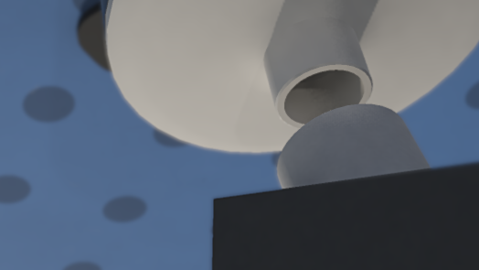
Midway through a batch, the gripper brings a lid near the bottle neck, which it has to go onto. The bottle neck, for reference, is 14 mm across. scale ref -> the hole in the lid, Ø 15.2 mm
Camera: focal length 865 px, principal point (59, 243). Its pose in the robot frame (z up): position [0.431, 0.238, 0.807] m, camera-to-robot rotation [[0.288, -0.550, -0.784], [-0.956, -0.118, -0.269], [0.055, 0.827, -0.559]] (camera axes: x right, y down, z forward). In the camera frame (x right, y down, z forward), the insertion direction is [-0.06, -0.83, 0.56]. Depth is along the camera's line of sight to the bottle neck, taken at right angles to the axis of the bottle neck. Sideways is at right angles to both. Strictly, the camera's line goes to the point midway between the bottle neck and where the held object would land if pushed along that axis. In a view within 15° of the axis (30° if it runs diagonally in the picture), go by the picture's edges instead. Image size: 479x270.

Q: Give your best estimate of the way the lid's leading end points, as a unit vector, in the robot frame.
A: [-0.14, 0.01, -0.99]
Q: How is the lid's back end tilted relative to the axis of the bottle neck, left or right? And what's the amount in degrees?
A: right, 6°
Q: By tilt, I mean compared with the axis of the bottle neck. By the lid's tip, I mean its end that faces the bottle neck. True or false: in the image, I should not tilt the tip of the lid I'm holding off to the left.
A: True
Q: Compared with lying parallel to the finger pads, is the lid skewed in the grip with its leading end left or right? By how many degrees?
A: 0°
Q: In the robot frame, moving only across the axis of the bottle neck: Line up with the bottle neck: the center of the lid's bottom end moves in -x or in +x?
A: -x
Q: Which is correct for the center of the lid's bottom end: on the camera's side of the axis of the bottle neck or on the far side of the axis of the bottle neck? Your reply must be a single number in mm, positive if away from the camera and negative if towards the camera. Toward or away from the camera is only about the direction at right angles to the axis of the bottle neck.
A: -1.7
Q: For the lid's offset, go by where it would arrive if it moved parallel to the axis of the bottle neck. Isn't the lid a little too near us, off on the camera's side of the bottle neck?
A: Yes
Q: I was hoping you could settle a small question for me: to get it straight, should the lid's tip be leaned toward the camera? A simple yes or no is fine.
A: Yes
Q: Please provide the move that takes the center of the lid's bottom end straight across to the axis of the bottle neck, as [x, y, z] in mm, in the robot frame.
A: [-1.3, -1.1, 0.0]
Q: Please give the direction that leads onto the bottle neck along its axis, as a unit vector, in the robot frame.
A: [0.00, 0.00, -1.00]
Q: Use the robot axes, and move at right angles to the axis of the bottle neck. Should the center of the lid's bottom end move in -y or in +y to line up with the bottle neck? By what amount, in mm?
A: -y, 1.1 mm
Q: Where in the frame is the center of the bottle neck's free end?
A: (323, 98)
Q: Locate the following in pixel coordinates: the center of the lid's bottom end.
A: (341, 154)
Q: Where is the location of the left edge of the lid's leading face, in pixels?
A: (278, 179)
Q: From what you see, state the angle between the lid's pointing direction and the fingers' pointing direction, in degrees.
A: 48°
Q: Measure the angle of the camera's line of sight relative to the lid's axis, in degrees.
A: 48°
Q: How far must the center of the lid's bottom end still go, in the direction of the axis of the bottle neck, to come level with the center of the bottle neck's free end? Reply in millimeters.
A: 11.8 mm
